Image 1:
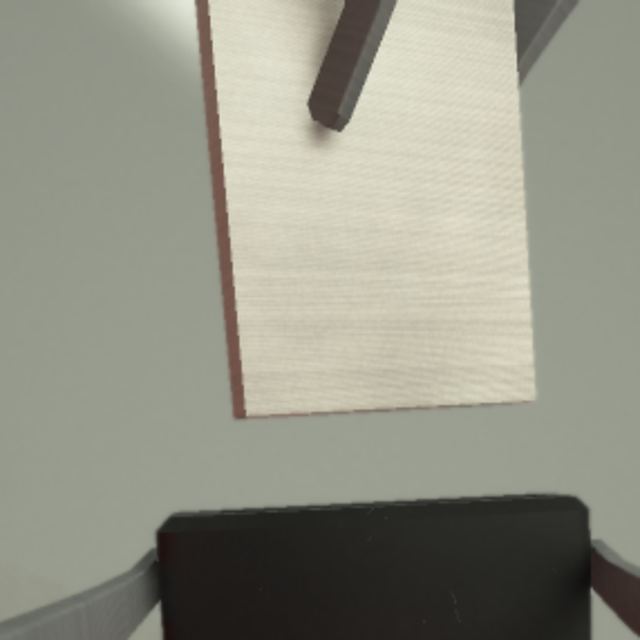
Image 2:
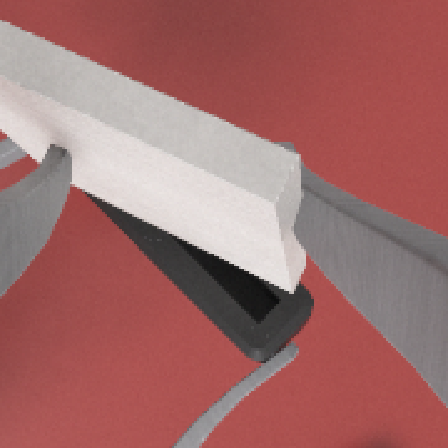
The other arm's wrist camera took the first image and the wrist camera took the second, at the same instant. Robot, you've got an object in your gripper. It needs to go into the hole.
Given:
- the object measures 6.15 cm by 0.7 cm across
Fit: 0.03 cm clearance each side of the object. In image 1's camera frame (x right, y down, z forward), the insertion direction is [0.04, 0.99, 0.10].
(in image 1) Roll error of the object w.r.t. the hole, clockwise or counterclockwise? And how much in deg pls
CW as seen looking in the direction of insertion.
Counterclockwise, 18°
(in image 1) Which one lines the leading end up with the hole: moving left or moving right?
Left
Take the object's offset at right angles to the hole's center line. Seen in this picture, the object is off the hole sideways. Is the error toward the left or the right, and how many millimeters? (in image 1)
Toward the right, 2.7 mm
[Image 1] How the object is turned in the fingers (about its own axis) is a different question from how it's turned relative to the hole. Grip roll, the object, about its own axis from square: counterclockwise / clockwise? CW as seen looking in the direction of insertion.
Clockwise
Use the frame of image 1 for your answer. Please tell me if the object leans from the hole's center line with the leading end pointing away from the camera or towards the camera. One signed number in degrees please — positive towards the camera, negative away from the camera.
0
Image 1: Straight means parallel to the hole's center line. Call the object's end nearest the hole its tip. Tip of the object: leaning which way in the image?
Right
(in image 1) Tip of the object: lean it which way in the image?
Left
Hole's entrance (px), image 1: [384, 503]
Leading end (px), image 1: [394, 410]
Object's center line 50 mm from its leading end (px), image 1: [374, 136]
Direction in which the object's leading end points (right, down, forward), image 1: [0.08, 0.99, 0.10]
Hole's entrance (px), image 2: [177, 220]
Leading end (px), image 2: [175, 218]
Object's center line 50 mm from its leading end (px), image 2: [134, 165]
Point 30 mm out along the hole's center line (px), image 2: [161, 198]
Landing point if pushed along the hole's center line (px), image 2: [183, 229]
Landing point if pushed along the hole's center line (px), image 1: [398, 502]
